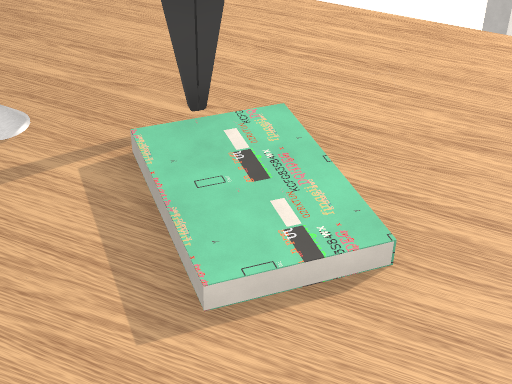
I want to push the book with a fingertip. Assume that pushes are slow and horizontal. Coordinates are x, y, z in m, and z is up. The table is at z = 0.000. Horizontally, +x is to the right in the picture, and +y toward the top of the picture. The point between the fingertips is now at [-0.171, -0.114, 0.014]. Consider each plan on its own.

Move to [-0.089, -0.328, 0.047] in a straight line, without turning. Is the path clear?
No

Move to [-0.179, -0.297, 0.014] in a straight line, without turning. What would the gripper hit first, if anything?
The book

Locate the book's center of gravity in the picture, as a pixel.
[250, 191]

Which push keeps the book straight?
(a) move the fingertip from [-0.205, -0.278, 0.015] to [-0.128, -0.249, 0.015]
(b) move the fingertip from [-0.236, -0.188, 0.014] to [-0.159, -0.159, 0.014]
(a)

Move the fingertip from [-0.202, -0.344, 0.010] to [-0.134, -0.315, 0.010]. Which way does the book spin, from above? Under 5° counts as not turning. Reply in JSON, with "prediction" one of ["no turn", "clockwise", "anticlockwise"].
{"prediction": "anticlockwise"}

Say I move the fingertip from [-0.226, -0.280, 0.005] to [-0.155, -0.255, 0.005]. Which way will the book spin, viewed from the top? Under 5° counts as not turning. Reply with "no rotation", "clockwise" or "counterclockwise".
no rotation

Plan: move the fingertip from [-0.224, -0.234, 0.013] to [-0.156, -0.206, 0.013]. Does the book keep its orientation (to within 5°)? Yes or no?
No

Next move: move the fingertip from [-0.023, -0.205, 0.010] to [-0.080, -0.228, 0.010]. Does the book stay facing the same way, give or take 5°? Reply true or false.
true

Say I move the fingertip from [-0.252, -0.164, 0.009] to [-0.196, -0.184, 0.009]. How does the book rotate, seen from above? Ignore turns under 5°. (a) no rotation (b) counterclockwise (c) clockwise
c

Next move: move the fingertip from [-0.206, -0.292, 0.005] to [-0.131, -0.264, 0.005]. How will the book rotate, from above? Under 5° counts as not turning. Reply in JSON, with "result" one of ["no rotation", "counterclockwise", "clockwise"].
{"result": "counterclockwise"}
